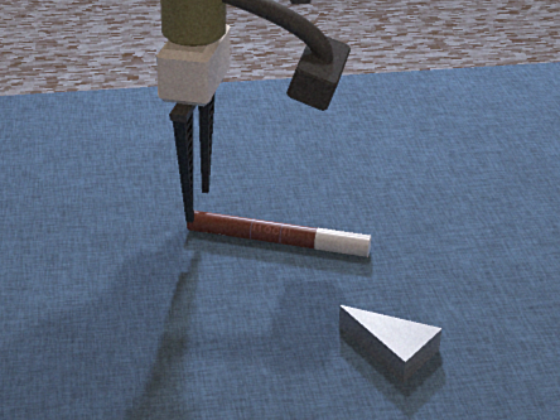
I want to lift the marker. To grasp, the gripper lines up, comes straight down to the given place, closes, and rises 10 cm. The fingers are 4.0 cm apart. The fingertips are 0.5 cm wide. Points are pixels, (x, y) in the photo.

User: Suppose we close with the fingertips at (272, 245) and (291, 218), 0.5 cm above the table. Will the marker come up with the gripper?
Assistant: Yes
